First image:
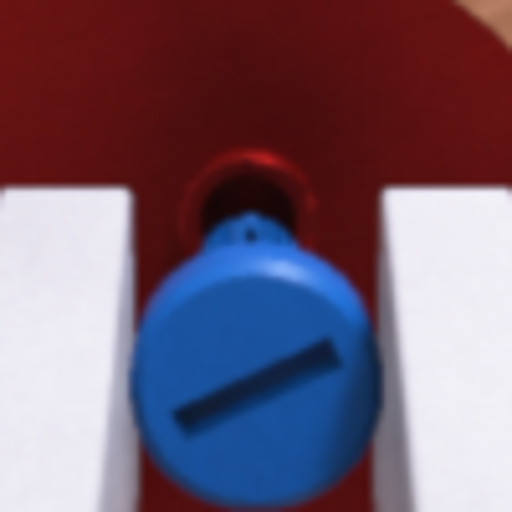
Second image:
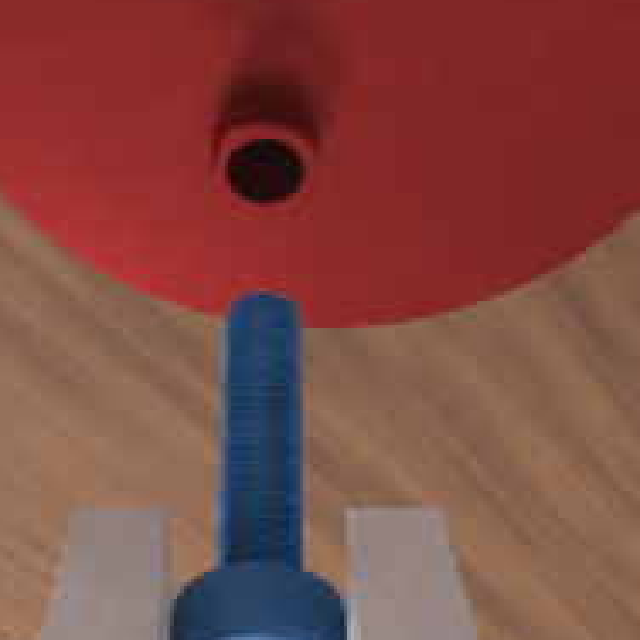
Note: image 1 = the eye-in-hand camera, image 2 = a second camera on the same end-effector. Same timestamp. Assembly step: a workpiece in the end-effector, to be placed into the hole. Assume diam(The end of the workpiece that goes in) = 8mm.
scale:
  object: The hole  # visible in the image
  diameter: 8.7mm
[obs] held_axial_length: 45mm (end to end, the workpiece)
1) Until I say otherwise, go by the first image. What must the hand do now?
It's lined up and straight, so slide it straight in.
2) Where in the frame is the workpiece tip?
[250, 266]
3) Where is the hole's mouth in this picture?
[248, 223]
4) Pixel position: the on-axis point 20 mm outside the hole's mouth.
[247, 259]
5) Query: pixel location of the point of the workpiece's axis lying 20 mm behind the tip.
[252, 312]
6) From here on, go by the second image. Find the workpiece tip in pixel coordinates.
[262, 319]
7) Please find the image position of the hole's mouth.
[265, 171]
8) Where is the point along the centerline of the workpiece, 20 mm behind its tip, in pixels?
[261, 464]
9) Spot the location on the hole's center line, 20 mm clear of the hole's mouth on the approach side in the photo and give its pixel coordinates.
[265, 292]
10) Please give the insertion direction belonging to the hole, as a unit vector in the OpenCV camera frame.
[0.00, -0.79, 0.62]
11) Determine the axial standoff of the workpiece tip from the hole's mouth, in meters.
0.0240
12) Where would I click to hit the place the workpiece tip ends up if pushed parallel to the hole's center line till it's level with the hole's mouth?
[262, 172]
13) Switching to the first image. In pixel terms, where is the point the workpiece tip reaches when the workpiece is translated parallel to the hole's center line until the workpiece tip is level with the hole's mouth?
[251, 222]
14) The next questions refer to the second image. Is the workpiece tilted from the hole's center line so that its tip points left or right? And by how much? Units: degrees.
1° right
